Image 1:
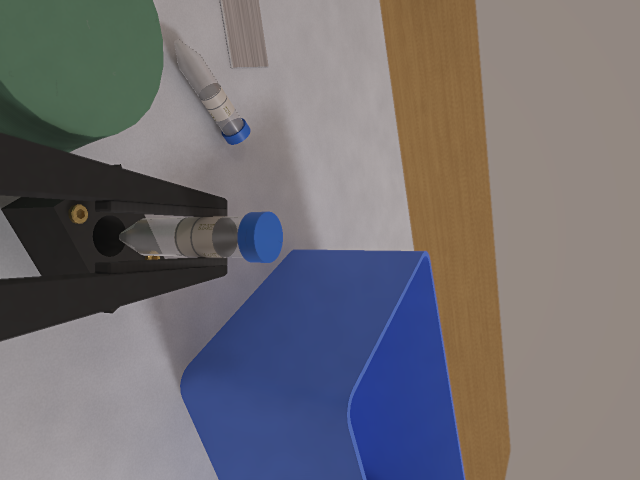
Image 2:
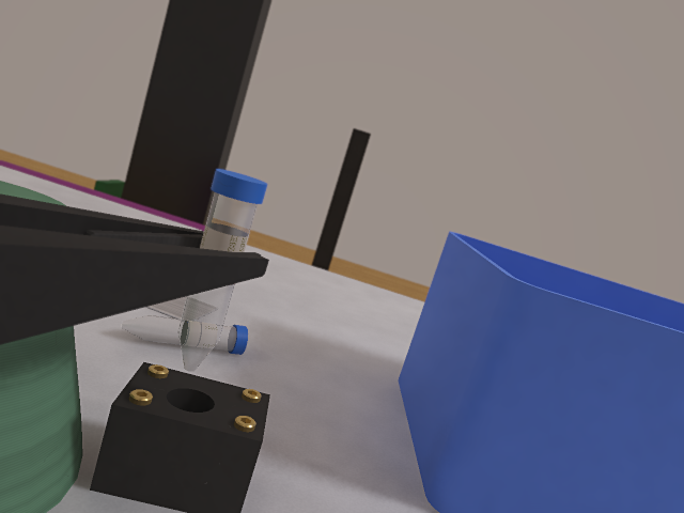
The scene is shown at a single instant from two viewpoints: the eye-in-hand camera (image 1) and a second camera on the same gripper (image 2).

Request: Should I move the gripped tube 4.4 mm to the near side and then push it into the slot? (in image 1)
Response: No. That move goes the wrong way. Shift the gripped tube 4.4 mm to the far side. Then guide it straight in.
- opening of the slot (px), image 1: [110, 236]
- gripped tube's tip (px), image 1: [122, 236]
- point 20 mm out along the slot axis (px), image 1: [157, 236]
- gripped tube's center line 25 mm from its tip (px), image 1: [186, 237]
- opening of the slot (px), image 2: [190, 400]
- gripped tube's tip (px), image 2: [189, 369]
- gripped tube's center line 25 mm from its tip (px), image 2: [213, 280]
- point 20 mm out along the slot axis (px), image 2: [209, 332]
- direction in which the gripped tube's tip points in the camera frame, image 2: [-0.29, 0.94, 0.17]
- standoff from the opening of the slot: 10.3 mm
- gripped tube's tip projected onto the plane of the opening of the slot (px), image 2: [179, 404]
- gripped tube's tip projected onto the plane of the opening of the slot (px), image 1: [98, 236]
